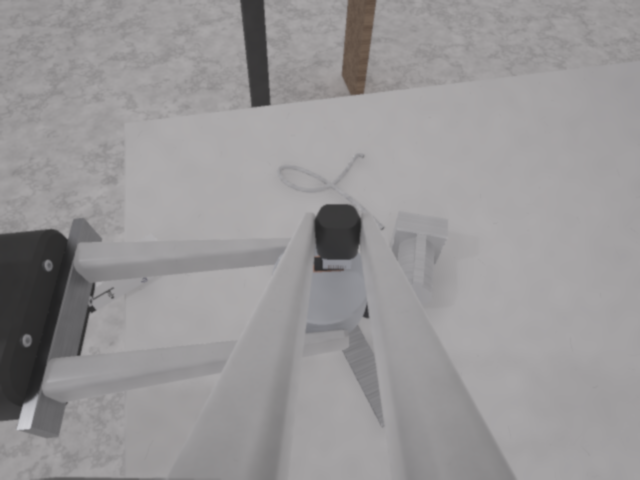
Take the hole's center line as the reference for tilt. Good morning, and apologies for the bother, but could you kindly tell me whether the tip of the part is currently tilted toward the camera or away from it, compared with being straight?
Away
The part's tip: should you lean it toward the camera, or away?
toward
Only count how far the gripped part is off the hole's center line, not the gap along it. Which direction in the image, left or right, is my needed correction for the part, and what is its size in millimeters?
Left, 3.8 mm
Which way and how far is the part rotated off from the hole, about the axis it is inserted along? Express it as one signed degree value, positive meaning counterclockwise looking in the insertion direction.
-6°
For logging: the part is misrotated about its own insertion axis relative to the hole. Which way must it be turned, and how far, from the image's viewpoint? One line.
counterclockwise 6 degrees
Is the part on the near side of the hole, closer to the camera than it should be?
No
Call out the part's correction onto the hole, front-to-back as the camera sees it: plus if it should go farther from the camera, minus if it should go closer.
-0.8 mm
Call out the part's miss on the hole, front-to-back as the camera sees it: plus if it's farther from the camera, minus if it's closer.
+0.8 mm
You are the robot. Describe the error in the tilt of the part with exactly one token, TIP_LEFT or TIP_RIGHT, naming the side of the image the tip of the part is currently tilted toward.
TIP_RIGHT
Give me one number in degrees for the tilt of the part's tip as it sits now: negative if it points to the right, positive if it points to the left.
-3°
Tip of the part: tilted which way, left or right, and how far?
3° to the right
